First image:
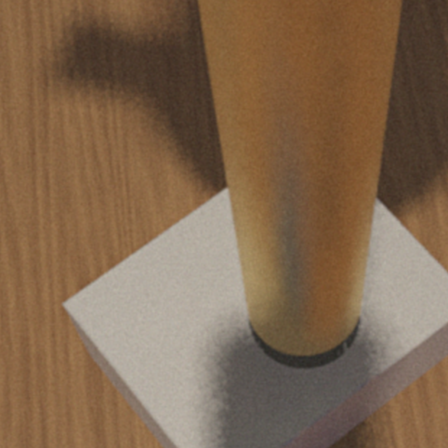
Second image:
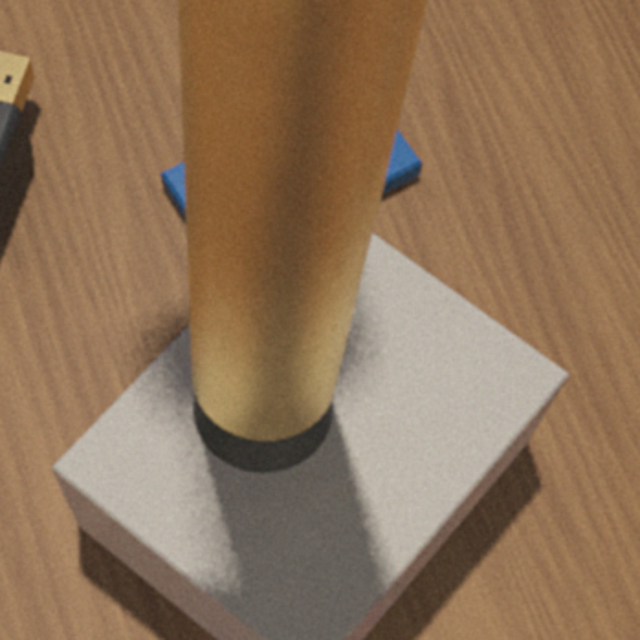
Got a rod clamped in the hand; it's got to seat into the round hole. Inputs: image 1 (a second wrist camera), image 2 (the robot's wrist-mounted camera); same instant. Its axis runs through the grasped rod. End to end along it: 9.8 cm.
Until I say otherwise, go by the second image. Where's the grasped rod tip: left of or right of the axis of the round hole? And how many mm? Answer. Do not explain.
0.0 mm

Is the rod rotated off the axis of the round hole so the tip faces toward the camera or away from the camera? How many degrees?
0.7° toward

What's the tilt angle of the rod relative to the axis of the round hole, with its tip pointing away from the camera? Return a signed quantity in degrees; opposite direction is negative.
-0.7

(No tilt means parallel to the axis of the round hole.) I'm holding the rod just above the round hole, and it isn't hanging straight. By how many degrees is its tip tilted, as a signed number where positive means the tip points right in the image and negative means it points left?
-2.0°

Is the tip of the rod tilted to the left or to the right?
The tip is tilted to the left.

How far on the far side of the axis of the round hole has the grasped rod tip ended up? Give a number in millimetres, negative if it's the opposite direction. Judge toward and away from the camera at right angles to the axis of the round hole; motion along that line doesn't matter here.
1.2

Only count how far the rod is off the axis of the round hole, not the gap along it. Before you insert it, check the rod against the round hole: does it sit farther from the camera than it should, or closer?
Farther
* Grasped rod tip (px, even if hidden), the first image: [304, 307]
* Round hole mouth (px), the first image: [304, 317]
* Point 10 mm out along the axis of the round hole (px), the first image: [306, 291]
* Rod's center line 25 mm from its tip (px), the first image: [303, 232]
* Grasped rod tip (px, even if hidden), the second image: [263, 381]
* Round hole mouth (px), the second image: [262, 407]
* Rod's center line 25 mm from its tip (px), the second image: [273, 280]
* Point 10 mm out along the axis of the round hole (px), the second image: [263, 375]
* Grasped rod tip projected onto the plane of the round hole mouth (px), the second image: [263, 400]
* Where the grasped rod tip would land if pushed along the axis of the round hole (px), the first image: [303, 322]
